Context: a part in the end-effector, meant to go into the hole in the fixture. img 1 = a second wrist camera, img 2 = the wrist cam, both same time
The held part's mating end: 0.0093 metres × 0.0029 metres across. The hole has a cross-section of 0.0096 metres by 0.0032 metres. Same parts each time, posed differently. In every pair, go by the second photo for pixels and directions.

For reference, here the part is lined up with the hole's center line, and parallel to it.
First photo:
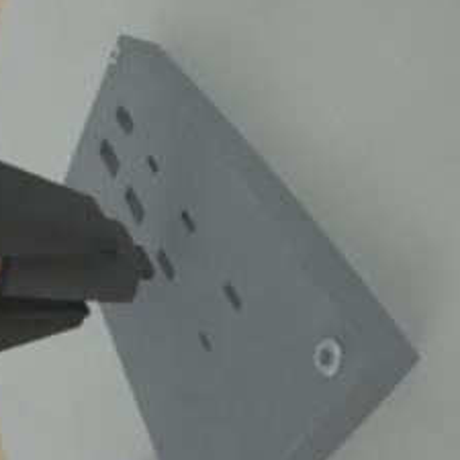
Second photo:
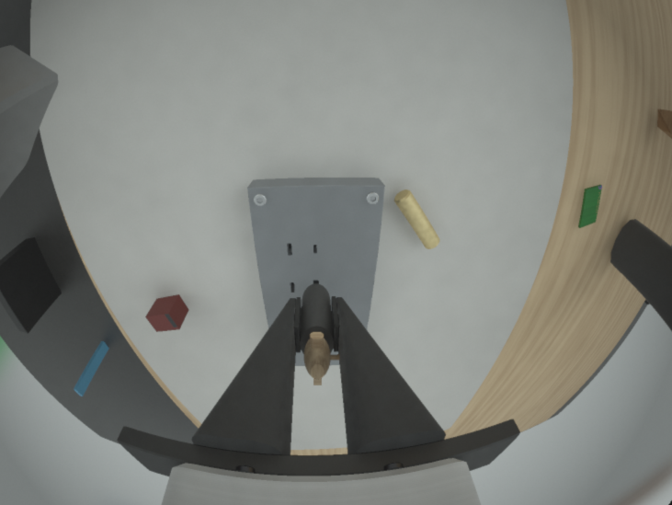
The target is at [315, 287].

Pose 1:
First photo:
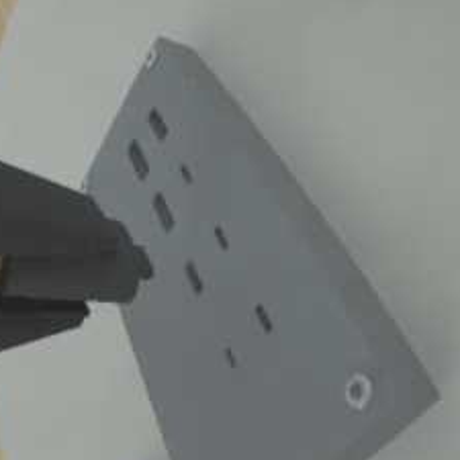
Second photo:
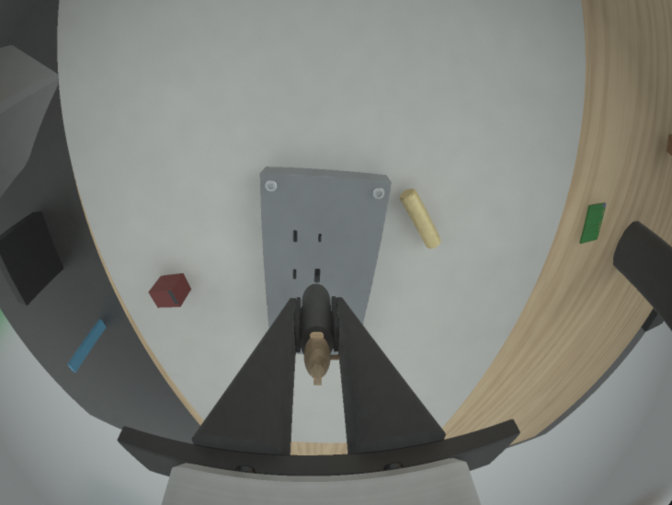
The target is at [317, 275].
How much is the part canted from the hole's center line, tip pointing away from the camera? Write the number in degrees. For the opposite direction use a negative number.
1
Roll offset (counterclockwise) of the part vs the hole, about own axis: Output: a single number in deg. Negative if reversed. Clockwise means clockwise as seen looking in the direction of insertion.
4
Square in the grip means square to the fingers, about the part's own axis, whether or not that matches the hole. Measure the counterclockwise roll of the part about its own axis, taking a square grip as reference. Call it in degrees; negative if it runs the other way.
0

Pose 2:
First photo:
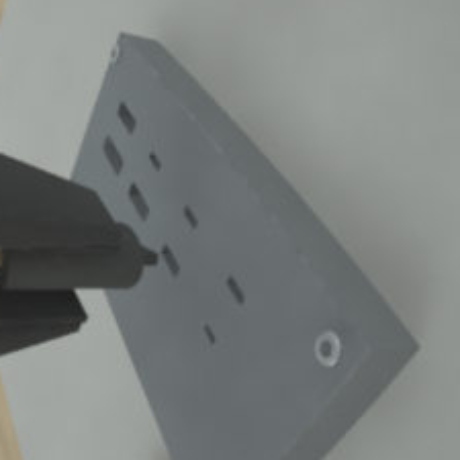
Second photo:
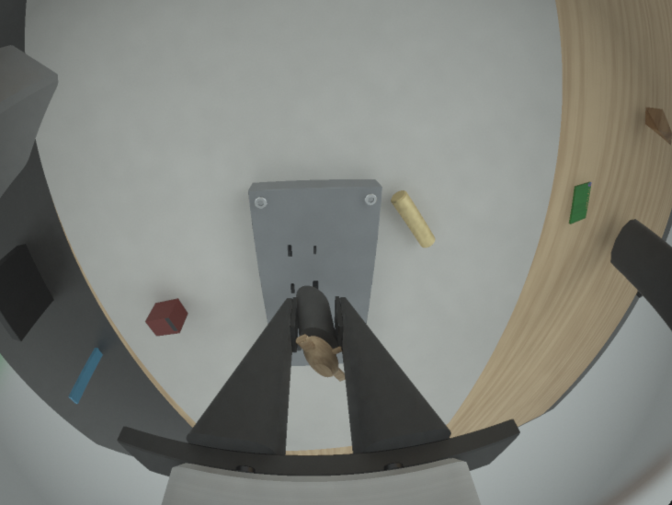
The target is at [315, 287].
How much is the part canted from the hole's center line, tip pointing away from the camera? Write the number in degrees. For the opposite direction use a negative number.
0
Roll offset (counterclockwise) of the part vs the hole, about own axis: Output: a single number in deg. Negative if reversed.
27
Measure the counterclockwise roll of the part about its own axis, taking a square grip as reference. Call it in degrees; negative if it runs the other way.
27

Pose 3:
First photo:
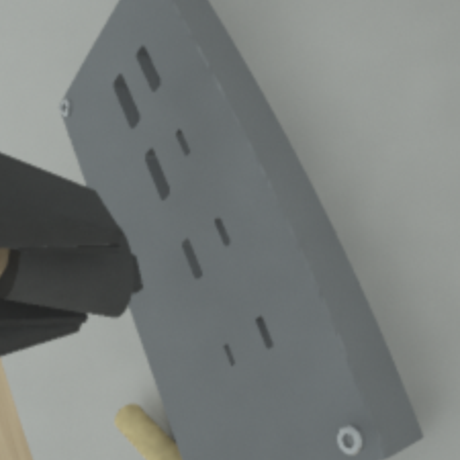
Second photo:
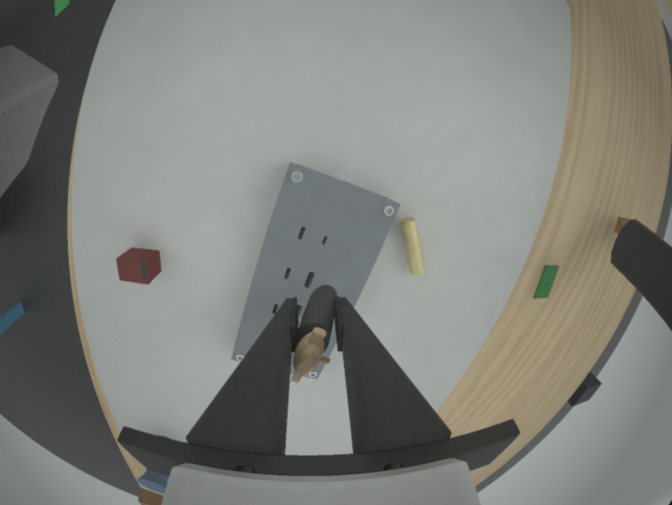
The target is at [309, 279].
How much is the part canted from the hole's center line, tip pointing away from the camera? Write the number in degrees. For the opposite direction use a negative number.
-4
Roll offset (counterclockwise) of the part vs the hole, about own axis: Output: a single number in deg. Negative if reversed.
2
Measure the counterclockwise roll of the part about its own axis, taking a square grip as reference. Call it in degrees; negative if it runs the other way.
-19

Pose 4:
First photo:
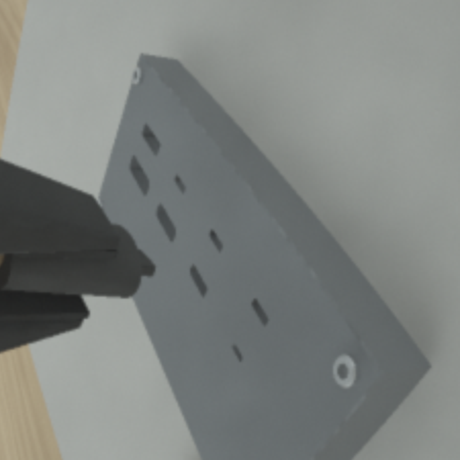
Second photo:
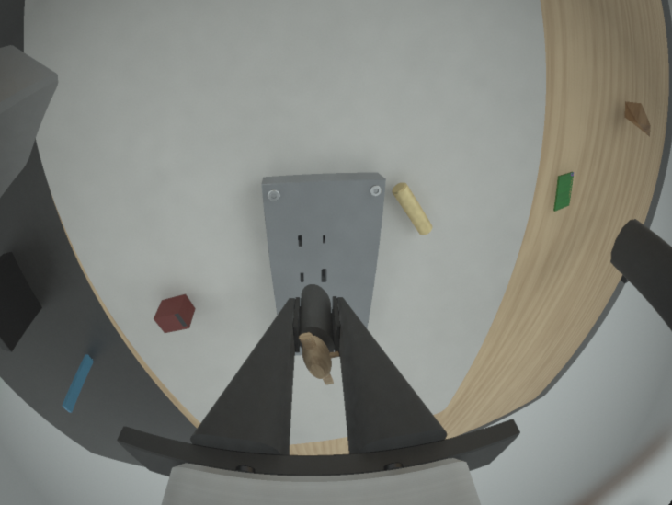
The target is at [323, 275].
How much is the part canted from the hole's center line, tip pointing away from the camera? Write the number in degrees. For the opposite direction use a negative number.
1
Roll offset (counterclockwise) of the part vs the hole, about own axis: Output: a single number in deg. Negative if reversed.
14
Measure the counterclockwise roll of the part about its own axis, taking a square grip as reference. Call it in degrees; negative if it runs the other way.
14
